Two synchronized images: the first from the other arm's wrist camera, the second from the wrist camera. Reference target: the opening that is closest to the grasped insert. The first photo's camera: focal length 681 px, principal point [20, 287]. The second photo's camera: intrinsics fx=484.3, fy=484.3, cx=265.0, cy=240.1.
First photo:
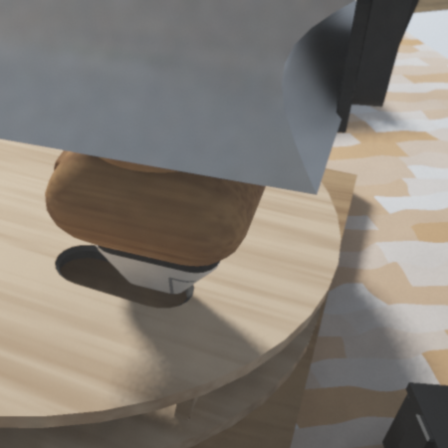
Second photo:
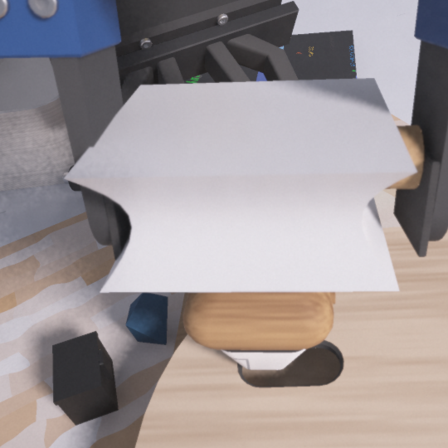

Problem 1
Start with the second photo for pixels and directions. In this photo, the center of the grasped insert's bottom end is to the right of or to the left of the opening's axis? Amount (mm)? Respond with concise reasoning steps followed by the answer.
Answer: Lower end at [264, 362], opening at [290, 362]
Gap along the axis ≈ 0.8 mm
Pushed straight in, it lands at [264, 364]
Its miss has a component of 25.0 px to the left
Scale that way ≈ 3.41 px/mm
Offset = 25.0 / 3.41 = 7.3 mm
So: 7.3 mm left
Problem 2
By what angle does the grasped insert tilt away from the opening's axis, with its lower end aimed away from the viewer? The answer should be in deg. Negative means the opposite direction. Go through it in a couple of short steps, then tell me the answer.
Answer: If it were straight, the grasped insert would be seen about 32° from end-on
It's seen about 41° from end-on
Its upper end leans 41 - 32 = 9° away from the viewer, so its lower end points toward the viewer
So: -9
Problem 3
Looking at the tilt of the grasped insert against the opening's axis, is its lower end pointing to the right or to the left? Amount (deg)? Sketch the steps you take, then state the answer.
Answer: Lower end at [264, 362]
50 mm back along its center line: [254, 218]
If it were straight, that would be at [238, 241]
The difference has a component of 19.3 px to the right
At about 4.39 px/mm, that's 19.3 / 4.39 = 4.4 mm
Its upper end leans asin(4.4 / 50) = 5° that way, so its lower end points to the left
So: 5° left
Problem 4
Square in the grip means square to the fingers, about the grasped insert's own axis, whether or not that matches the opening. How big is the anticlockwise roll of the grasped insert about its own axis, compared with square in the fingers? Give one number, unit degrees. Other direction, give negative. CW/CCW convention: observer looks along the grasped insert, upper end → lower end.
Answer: -3
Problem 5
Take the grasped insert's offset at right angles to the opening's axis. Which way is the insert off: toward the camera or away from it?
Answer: Away from the camera, 1.0 mm.
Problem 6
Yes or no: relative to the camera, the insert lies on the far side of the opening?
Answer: Yes
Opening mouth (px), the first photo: [122, 274]
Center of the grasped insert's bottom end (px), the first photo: [156, 280]
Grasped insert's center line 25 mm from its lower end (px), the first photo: [157, 188]
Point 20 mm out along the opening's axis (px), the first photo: [132, 196]
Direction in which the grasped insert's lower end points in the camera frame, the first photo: [0.13, 0.69, 0.71]
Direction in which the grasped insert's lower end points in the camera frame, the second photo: [0.05, 0.82, 0.57]
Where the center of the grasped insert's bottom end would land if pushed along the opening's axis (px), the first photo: [155, 283]
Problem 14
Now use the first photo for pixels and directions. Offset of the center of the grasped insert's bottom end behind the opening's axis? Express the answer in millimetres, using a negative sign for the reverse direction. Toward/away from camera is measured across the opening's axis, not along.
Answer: -1.7
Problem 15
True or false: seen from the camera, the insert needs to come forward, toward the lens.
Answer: False
